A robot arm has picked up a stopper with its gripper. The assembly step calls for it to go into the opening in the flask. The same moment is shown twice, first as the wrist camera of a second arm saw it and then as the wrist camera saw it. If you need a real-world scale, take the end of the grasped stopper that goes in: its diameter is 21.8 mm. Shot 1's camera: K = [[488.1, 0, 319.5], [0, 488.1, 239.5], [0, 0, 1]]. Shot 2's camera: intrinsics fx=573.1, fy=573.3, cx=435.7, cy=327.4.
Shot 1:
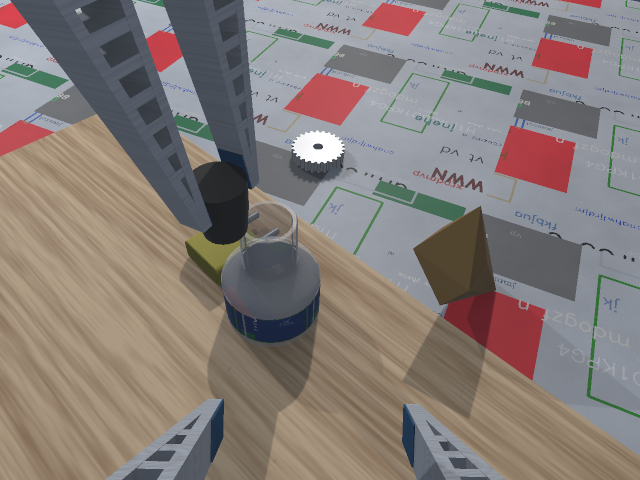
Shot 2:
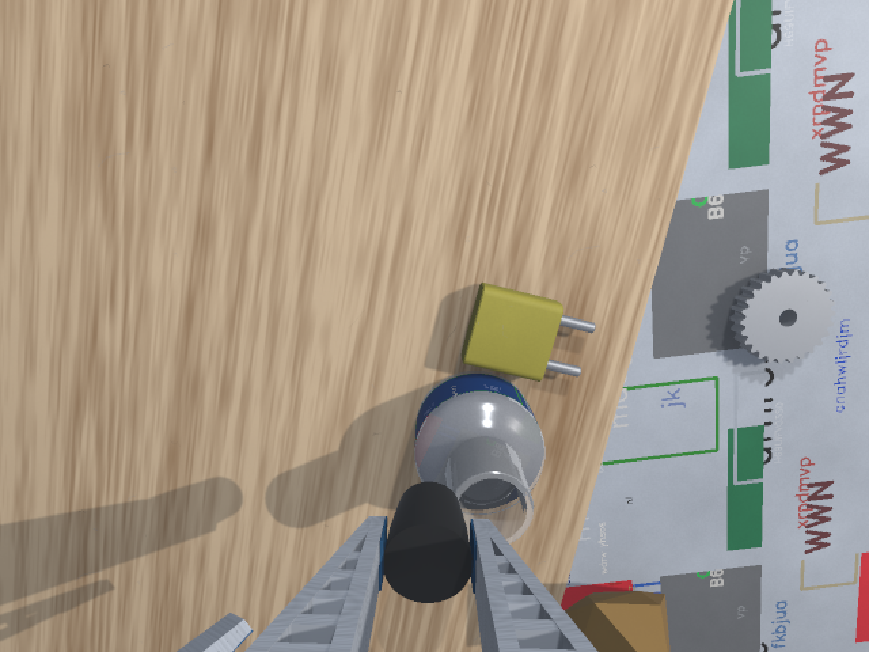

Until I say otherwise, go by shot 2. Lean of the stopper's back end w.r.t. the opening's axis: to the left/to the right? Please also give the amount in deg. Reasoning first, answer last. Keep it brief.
Leading end at [429, 509]
20 mm back along its center line: [428, 550]
If it were straight, that would be at [429, 550]
The difference has a component of 1.6 px to the left
At about 3.78 px/mm, that's 1.6 / 3.78 = 0.4 mm
Its back end leans asin(0.4 / 20) = 1° that way, so its leading end points to the right
So: 1 degree left

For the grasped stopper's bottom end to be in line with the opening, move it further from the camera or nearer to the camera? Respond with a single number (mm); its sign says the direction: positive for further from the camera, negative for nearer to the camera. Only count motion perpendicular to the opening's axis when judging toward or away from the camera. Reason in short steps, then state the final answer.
Shot 2: leading end at [429, 509], opening at [491, 511]
Shot 1: leading end at [225, 227], opening at [267, 220]
Let g be the gap along the axis, d the offset away from shot 2's camera, and s the offset to the right in shot 2
s ≈ -19.1 mm
In shot 2 it looks -3.8 mm out along the axis: 0.53 g + 0.84 d + 0.08 s = -3.8
In shot 1 it looks -1.7 mm out along the axis: 0.7 g - 0.38 d + 0.61 s = -1.7
Solving: g = 9.5 mm, d = -8.7 mm
So: 8.7
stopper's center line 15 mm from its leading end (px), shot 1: [220, 201]
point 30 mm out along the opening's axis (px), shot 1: [264, 168]
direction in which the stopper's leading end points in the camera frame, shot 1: [-0.02, 0.65, 0.76]
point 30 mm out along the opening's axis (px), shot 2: [504, 572]
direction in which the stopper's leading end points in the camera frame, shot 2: [0.00, -0.24, 0.97]
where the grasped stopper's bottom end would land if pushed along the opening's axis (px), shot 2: [428, 493]
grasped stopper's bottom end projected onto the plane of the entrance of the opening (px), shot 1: [227, 242]

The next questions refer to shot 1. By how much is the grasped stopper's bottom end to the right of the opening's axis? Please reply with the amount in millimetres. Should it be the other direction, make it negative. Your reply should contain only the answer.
-18.2
